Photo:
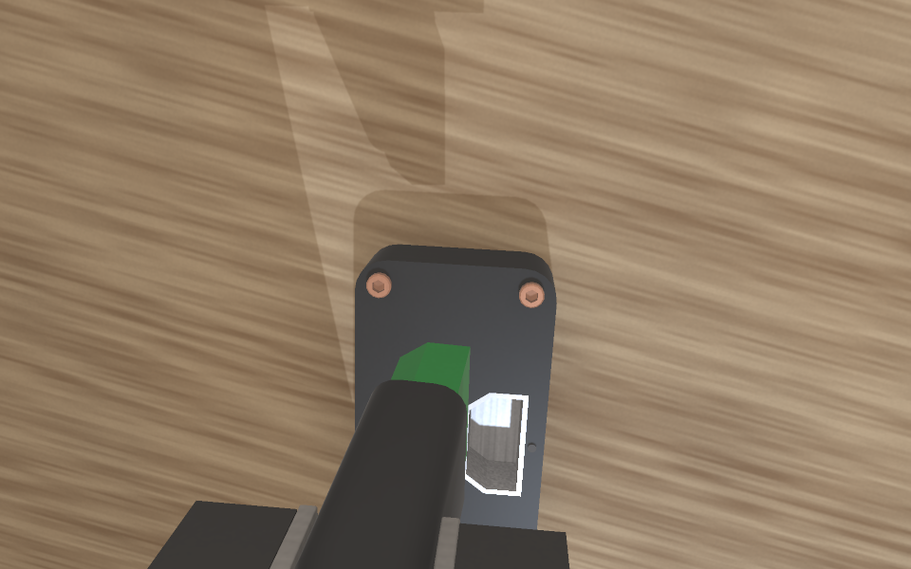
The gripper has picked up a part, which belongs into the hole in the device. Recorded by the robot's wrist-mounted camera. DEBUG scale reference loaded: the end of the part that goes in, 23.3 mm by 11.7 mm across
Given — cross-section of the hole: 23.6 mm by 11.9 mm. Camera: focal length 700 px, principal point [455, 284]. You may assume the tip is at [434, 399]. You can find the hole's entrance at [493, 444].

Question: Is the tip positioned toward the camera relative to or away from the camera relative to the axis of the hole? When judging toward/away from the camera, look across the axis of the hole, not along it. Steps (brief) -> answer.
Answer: Tip at [434, 399], hole at [493, 444]
Gap along the axis ≈ 34.7 mm
Pushed straight in, it lands at [452, 329]
Its miss has a component of 108.4 px toward the camera
Scale that way ≈ 4.08 px/mm
Offset = 108.4 / 4.08 = 26.6 mm
So: toward

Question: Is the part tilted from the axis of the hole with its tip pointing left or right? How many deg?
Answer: 3° right

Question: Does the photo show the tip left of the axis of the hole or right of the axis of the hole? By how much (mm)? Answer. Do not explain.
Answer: 12.6 mm left

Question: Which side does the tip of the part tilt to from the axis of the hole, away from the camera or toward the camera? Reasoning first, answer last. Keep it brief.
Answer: Tip at [434, 399]
30 mm back along its center line: [393, 534]
If it were straight, that would be at [409, 501]
The difference has a component of 38.3 px away from the camera
At about 6.46 px/mm, that's 38.3 / 6.46 = 5.9 mm
Its tail end leans asin(5.9 / 30) = 11° that way, so its tip points toward the camera
So: toward
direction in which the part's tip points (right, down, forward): [0.16, -0.46, 0.87]
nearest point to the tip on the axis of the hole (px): [487, 541]
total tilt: 12°
